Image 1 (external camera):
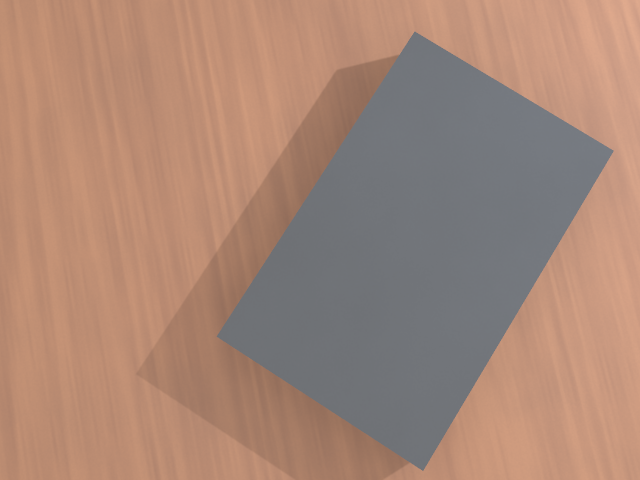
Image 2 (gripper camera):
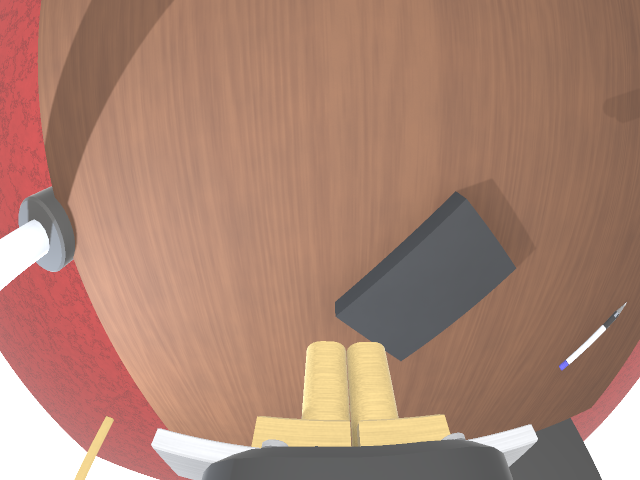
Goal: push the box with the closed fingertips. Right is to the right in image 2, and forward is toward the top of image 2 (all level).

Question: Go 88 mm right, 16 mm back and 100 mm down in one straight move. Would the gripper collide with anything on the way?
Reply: No
